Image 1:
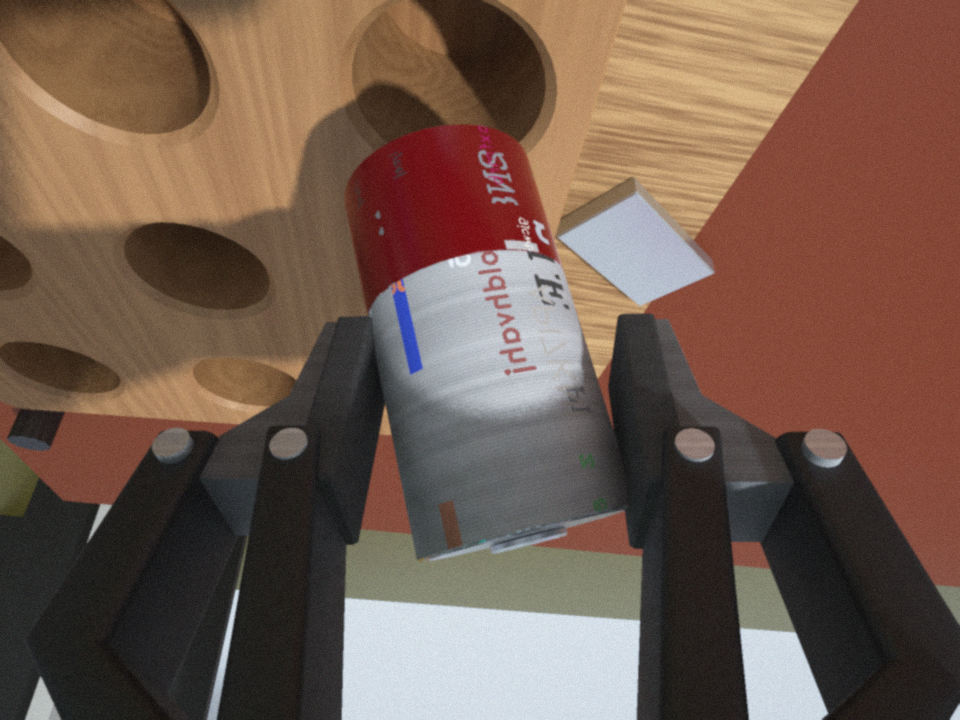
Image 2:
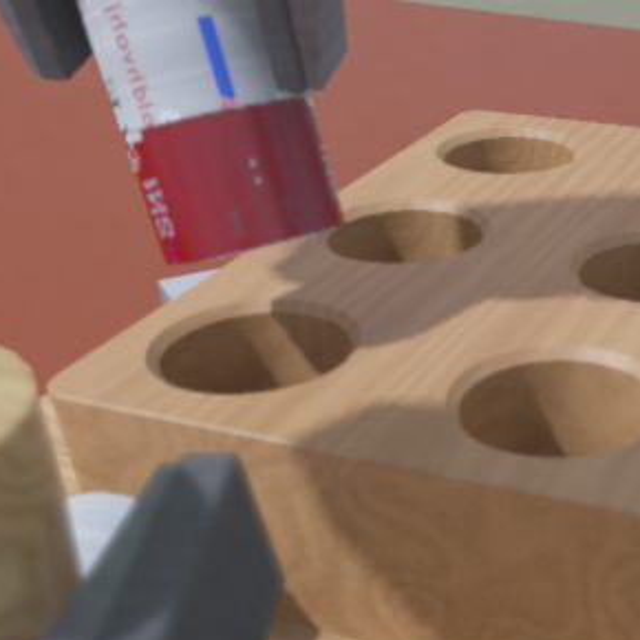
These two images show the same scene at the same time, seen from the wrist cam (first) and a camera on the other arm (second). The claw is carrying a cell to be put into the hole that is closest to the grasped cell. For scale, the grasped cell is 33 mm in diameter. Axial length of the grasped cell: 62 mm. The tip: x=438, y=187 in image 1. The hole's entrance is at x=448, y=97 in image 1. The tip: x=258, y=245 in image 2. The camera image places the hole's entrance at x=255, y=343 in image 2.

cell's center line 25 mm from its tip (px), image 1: x=470, y=315
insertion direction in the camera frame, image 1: [0.03, -0.86, 0.52]
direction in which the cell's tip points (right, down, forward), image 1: [-0.24, -0.92, 0.30]
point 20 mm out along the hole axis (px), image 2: x=235, y=241
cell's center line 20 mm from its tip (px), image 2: x=223, y=132
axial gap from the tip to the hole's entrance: 17.3 mm
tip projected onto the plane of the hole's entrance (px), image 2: x=273, y=331
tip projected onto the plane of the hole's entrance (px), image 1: x=443, y=122

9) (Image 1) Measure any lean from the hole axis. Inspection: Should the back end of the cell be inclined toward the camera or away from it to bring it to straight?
The back end should be inclined 11° toward the camera.

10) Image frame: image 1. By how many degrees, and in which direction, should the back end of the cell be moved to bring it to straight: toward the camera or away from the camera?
11°, toward the camera

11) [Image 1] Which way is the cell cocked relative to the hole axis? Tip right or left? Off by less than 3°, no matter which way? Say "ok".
left

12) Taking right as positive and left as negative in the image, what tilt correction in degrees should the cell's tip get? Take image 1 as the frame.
17°

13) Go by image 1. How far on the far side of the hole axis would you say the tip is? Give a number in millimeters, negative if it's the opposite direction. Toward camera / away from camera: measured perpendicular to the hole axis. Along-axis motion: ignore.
5.5

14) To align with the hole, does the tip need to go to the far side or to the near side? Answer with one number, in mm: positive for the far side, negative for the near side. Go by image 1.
-5.5
